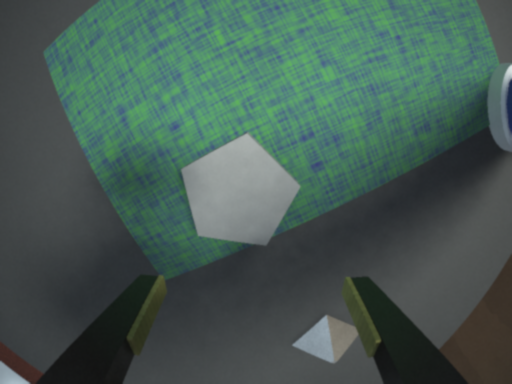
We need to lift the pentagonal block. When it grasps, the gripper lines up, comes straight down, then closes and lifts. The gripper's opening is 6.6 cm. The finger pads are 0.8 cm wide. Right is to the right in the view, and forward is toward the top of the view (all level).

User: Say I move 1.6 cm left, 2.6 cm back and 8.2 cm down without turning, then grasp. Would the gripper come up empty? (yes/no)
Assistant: yes
